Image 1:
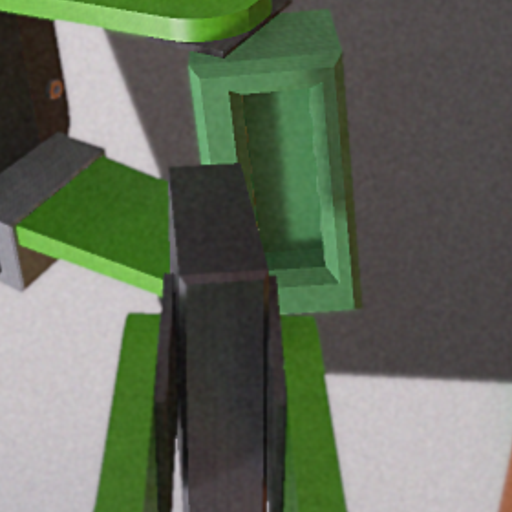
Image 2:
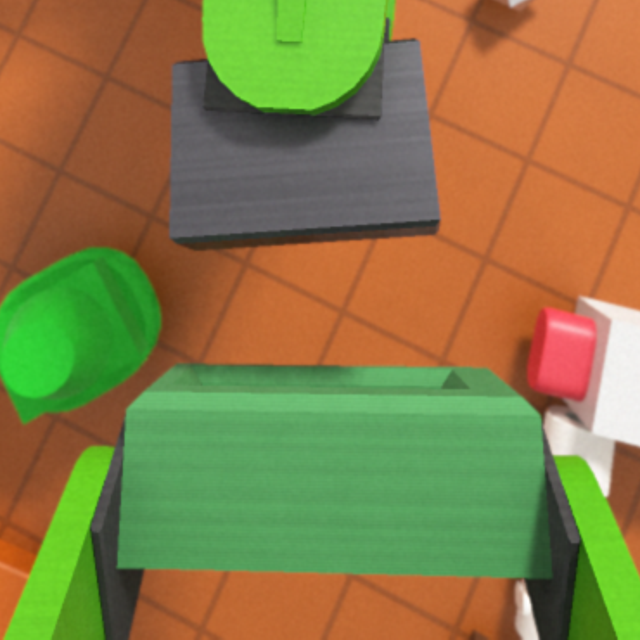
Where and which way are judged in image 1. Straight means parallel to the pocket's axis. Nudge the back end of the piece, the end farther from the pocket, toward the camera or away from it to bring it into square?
Away from it
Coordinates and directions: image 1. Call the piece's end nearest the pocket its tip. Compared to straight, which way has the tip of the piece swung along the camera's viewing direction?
Away from the camera
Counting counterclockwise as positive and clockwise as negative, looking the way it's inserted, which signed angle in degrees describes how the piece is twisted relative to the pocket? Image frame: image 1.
-6°
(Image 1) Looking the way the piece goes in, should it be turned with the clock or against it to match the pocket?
Against it
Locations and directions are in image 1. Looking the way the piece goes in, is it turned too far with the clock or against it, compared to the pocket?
With it
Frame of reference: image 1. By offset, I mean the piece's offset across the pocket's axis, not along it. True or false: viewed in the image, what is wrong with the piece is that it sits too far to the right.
False
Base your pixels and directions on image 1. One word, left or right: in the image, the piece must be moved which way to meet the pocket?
right
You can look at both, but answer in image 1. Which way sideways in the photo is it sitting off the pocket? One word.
left
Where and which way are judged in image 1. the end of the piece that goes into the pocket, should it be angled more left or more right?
right
